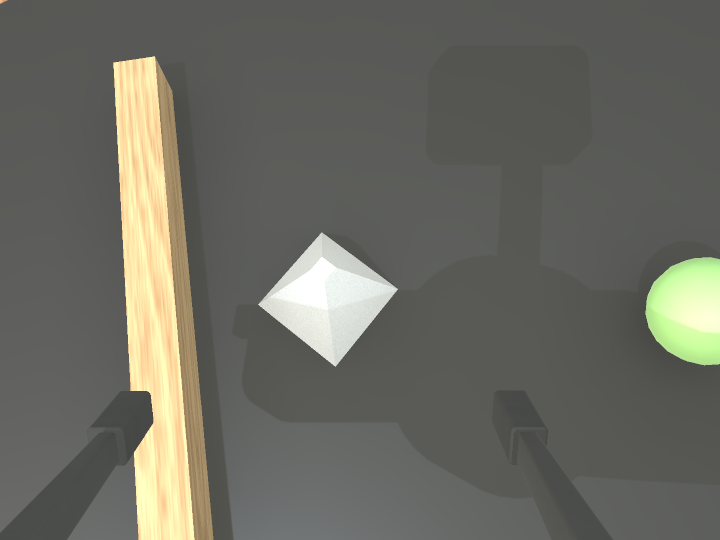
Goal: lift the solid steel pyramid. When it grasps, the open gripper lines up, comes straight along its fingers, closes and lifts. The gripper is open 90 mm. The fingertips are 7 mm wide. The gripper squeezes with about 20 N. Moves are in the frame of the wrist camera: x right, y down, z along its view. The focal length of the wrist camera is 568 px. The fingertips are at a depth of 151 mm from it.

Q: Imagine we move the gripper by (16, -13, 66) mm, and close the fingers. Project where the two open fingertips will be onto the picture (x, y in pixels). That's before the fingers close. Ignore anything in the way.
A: (258, 332) and (494, 331)

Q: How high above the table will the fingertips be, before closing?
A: 9 mm

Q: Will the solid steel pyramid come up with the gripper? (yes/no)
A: no

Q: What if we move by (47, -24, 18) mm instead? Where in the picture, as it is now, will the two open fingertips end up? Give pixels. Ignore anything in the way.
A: (333, 311) and (636, 310)

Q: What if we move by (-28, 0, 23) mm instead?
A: (88, 388) and (382, 388)

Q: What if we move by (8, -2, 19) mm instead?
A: (204, 386) and (506, 386)

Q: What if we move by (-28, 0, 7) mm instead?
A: (62, 401) and (387, 401)
